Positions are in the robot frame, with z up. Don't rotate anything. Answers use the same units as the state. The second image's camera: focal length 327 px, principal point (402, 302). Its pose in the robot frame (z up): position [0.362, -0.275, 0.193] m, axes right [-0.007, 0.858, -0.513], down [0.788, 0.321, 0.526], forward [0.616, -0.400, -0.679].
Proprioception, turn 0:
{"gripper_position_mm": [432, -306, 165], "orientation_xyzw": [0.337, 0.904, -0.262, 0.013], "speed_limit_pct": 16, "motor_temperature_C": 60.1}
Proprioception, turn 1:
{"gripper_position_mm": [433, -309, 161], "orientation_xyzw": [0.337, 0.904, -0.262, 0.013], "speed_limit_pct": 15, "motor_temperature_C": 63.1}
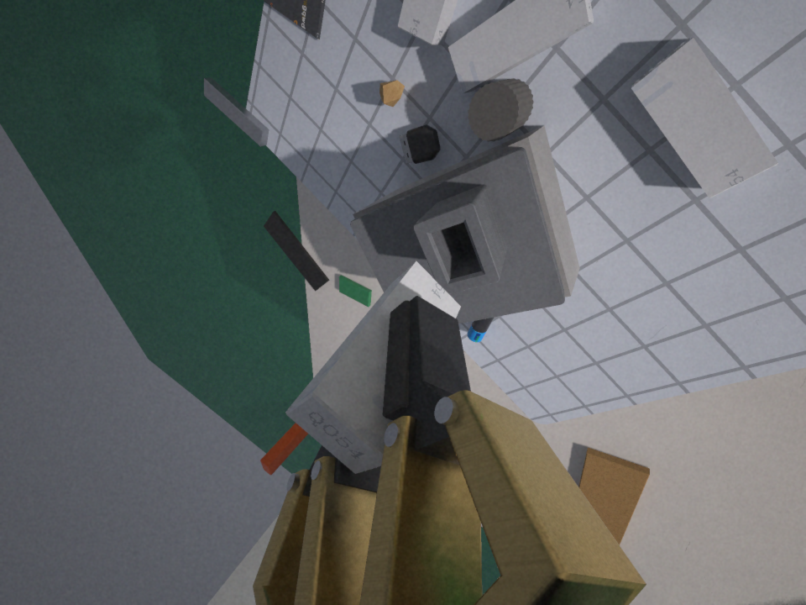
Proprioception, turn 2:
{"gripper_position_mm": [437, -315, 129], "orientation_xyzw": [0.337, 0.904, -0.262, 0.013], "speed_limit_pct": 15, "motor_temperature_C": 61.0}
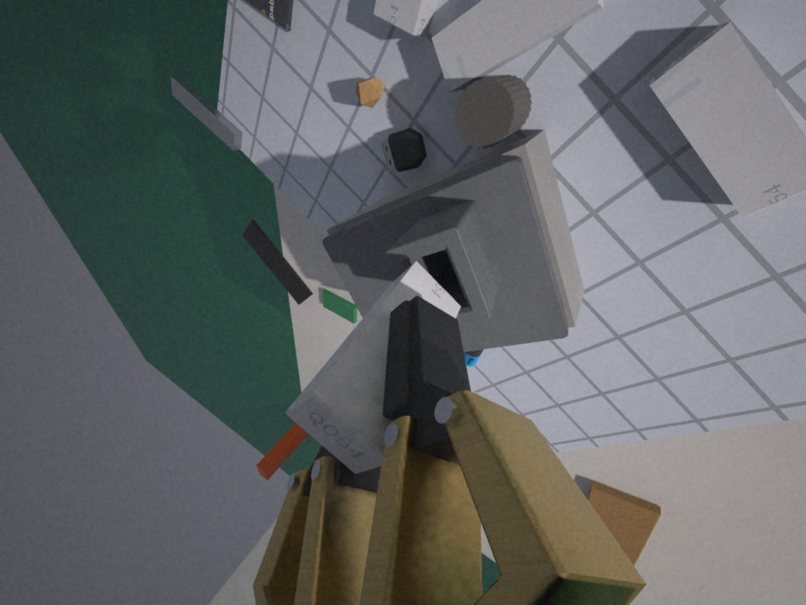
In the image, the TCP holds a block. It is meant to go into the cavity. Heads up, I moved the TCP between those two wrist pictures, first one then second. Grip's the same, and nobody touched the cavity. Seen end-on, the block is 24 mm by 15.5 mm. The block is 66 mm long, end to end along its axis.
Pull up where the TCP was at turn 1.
[433, -309, 161]
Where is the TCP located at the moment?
[437, -315, 129]
